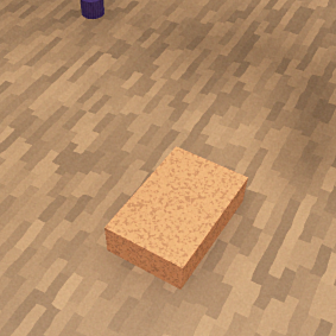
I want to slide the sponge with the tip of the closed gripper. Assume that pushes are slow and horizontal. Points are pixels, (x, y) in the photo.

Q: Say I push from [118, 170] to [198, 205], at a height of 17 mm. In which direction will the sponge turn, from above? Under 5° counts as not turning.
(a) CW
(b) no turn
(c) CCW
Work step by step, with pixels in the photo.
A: In the photo, it goes mostly right.
The center of mass is at [178, 213].
The push's line passes above the center of mass.
Pushing right, above the center of mass, turns it clockwise.
Answer: a
